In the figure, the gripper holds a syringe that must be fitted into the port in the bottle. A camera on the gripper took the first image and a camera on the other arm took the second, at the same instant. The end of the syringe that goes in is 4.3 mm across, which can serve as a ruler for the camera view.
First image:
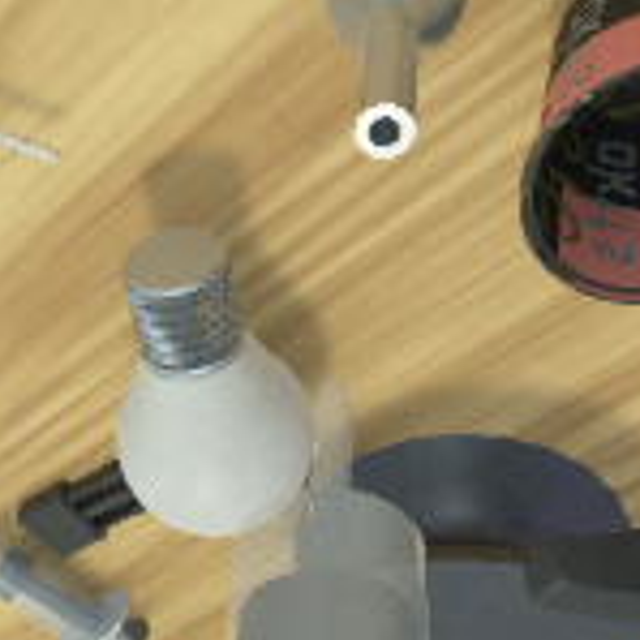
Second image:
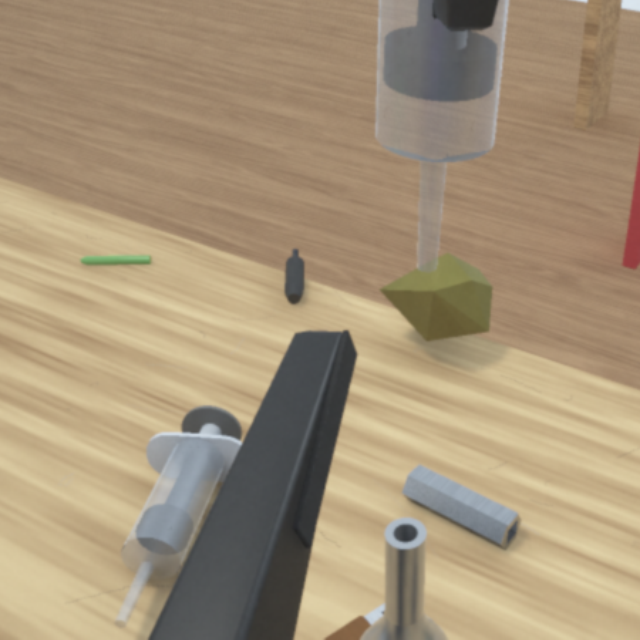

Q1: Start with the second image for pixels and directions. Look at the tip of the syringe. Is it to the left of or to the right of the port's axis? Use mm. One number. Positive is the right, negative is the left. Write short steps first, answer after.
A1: Tip at (426, 266), port at (405, 533)
Gap along the axis ≈ 58.5 mm
Pushed straight in, it lands at (419, 516)
Its miss has a component of 13.8 px to the right
Scale that way ≈ 4.98 px/mm
Offset = 13.8 / 4.98 = 2.8 mm
So: 2.8
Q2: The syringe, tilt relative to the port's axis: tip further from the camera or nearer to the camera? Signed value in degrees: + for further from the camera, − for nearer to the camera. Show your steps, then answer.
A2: If it were straight, the syringe would be seen about 60° from end-on
It's seen about 58° from end-on
Its back end leans 60 - 58 = 2° nearer to the camera, so its tip points further from the camera
So: 2
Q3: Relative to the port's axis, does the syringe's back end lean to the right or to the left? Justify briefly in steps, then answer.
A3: Tip at (426, 266)
30 mm back along its center line: (437, 103)
If it were straight, that would be at (431, 100)
The difference has a component of 5.9 px to the right
At about 6.44 px/mm, that's 5.9 / 6.44 = 0.9 mm
Its back end leans asin(0.9 / 30) = 2° that way, so its tip points to the left
So: Right
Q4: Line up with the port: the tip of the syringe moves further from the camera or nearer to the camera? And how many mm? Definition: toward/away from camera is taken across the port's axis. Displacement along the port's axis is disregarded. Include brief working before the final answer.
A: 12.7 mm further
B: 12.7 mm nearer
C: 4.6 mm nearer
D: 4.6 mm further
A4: The second image: tip at (426, 266), port at (405, 533)
The first image: tip at (333, 391), port at (384, 132)
Let g be the gap along the axis, d the offset away from the second image's camera, and s the offset to the right in the second image
s ≈ 2.8 mm
In the second image it looks 43.7 mm out along the axis: 0.69 g + 0.72 d - 0.01 s = 43.7
In the first image it looks -3.6 mm across the axis (right is positive): -0.96 d + 0.29 s = -3.6
Solving: g = 58.6 mm, d = 4.6 mm
So: C
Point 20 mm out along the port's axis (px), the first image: (378, 216)
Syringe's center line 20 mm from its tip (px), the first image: (329, 522)
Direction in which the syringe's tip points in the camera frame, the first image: [0.11, -0.77, 0.63]
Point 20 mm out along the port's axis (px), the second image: (407, 456)
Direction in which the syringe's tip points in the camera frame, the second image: [-0.09, 0.86, 0.51]
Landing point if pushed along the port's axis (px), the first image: (360, 105)
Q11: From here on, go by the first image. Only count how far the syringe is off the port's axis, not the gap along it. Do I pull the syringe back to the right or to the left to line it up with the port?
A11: right
